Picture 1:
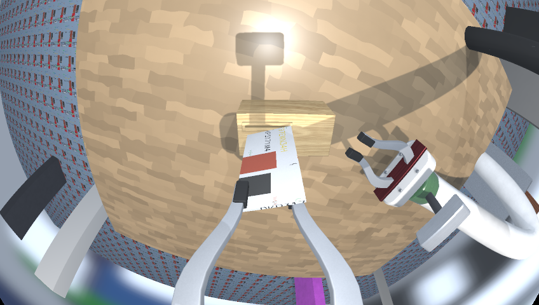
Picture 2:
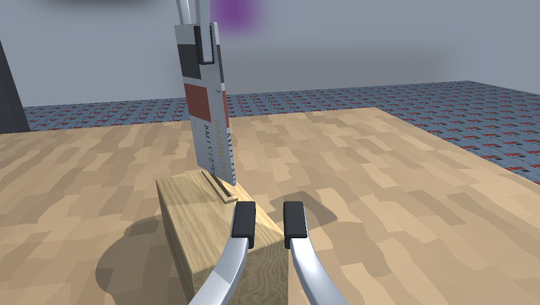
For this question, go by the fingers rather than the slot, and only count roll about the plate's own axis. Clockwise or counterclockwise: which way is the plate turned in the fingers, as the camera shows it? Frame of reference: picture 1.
counterclockwise
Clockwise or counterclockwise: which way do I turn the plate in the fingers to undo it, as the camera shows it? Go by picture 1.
clockwise
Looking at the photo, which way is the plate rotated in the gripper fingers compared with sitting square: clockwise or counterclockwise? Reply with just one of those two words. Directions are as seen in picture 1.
counterclockwise
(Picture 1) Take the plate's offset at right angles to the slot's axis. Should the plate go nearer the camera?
Yes
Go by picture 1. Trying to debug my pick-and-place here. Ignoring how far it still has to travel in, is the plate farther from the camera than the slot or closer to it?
Farther
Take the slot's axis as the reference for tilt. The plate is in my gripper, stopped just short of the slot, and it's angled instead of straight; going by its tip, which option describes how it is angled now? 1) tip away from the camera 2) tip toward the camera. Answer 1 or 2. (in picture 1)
2
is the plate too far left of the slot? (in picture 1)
no
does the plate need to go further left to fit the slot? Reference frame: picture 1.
yes
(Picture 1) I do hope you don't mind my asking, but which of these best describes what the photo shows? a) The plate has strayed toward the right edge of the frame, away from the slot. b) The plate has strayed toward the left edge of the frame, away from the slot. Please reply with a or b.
a
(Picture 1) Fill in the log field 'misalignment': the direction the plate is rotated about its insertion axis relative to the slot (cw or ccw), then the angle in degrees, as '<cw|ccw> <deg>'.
ccw 14.1
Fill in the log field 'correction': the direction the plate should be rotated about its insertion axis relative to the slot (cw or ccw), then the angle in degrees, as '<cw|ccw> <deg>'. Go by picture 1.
cw 14.1
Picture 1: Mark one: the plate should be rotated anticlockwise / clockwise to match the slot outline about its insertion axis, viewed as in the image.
clockwise
